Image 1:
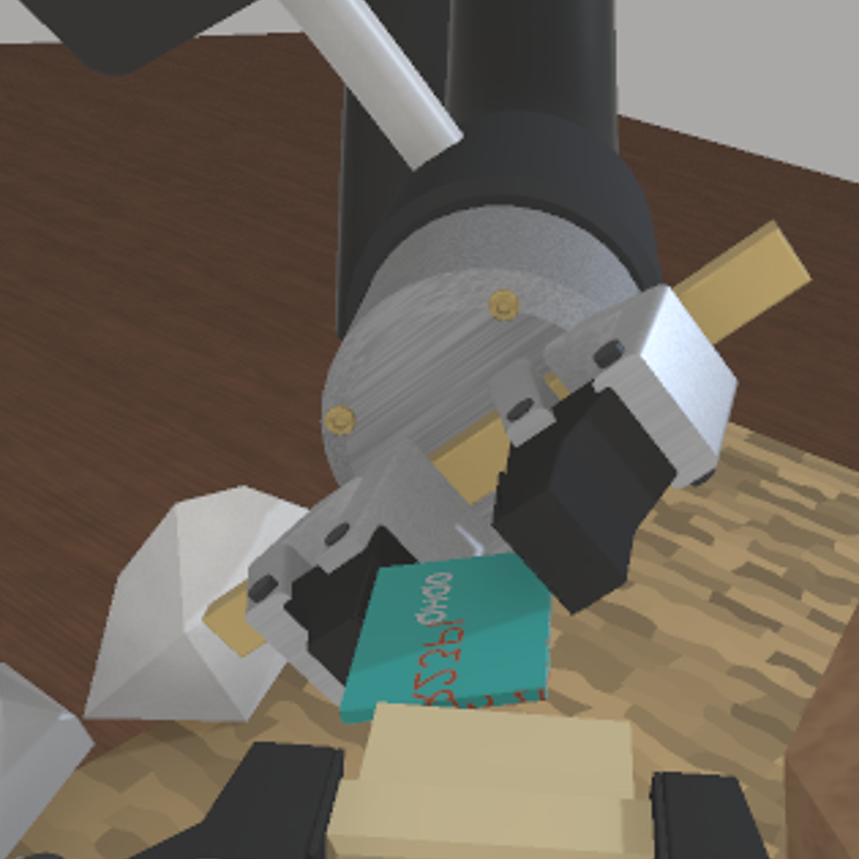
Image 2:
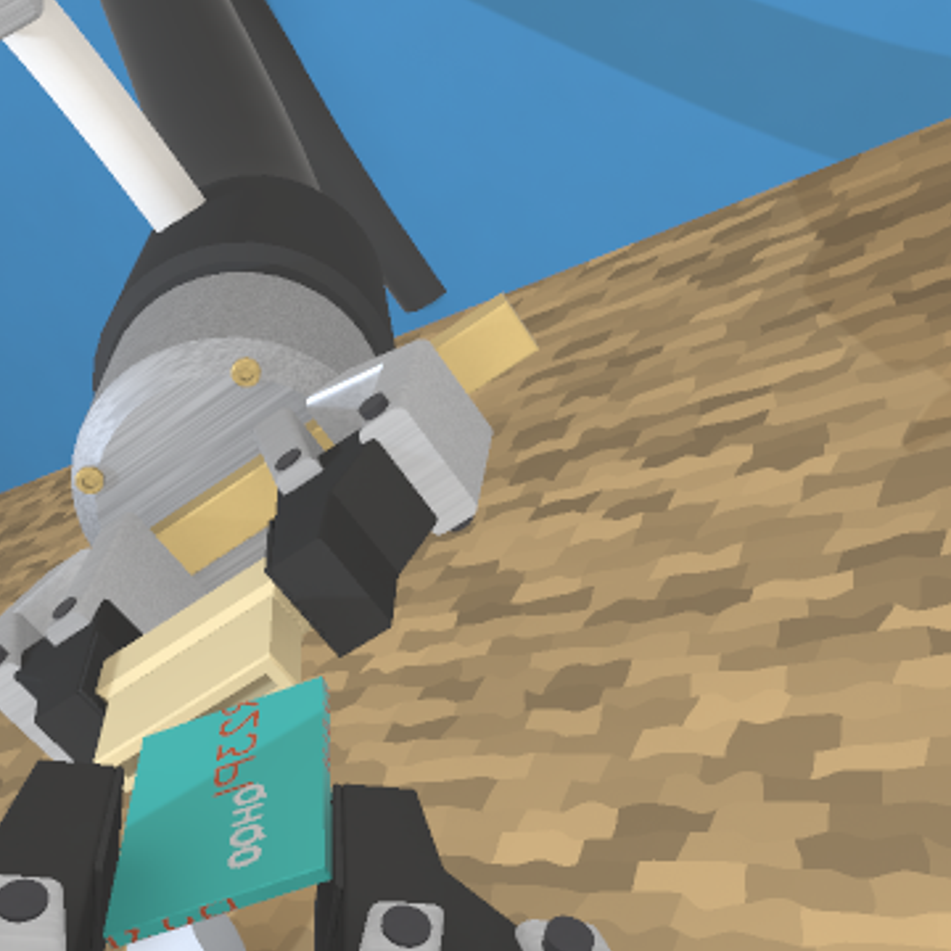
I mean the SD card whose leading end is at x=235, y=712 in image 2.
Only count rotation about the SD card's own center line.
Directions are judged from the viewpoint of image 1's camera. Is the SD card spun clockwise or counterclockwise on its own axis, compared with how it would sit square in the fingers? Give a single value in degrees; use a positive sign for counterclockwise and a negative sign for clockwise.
-29
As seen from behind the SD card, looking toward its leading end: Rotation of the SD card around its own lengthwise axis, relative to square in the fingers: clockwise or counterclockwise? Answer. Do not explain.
counterclockwise
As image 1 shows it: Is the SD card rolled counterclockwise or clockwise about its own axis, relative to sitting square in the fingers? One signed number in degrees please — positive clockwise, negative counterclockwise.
29
